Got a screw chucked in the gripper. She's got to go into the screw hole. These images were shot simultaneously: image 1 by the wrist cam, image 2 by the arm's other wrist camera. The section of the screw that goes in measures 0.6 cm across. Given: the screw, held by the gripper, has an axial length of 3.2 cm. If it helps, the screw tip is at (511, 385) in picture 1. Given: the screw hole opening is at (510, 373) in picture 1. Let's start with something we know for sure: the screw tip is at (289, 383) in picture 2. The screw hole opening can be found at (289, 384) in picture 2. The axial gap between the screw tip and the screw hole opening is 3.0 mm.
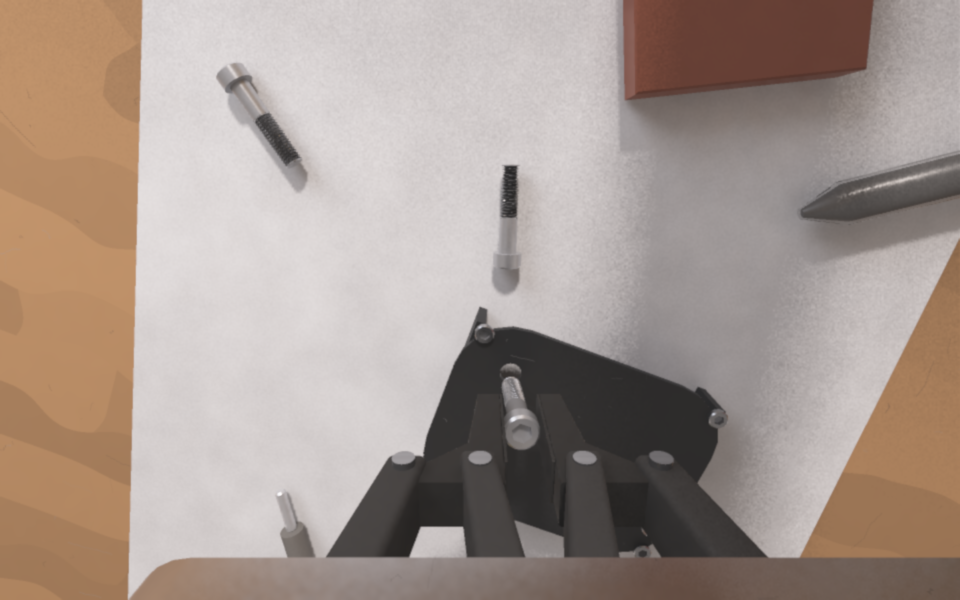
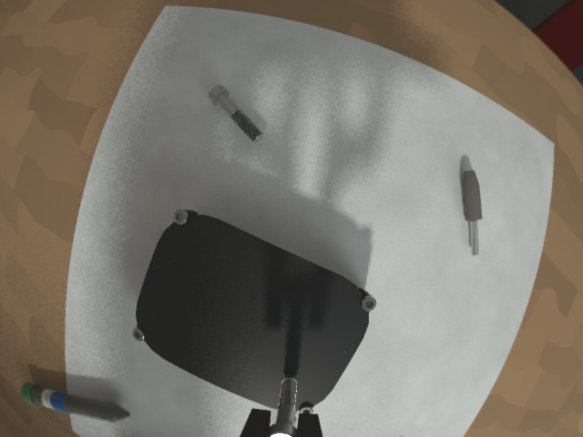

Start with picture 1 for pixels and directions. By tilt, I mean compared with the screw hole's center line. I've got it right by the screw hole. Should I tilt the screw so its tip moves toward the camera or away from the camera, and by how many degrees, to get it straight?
Tip toward the camera, 4°
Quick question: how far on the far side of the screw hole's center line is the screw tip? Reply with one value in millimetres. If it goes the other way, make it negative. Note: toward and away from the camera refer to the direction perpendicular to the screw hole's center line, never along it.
2.6
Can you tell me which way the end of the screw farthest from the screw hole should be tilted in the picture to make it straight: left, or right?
Left
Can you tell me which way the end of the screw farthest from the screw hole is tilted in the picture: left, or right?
Right
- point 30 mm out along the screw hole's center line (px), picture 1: (511, 421)
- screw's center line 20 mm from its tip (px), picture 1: (517, 412)
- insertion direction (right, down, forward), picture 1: [0.05, -0.27, 0.96]
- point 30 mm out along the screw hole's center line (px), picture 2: (289, 432)
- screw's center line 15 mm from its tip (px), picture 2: (286, 407)
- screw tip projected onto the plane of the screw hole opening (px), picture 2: (289, 379)
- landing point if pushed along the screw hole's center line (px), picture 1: (510, 381)
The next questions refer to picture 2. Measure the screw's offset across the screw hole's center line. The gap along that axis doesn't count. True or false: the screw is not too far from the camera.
True
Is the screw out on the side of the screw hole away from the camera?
No
